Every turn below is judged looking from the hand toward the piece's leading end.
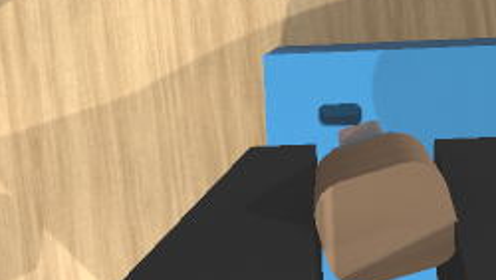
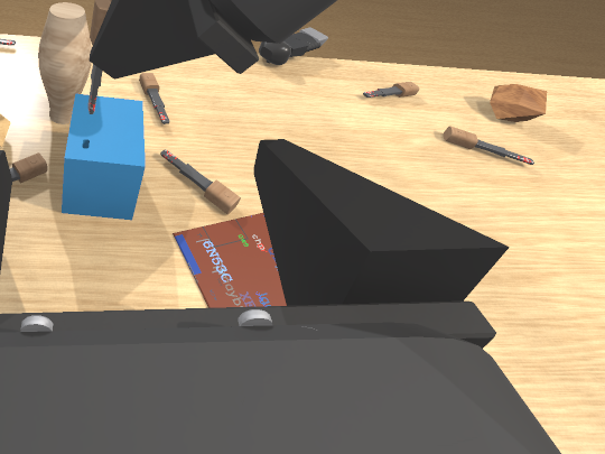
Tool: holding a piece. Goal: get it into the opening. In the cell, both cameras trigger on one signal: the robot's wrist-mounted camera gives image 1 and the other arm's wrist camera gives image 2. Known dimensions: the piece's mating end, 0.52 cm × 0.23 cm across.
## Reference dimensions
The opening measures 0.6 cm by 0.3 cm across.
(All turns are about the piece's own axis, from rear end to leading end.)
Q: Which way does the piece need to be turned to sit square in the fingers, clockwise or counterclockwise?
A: clockwise

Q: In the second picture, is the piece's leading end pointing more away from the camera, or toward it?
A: away
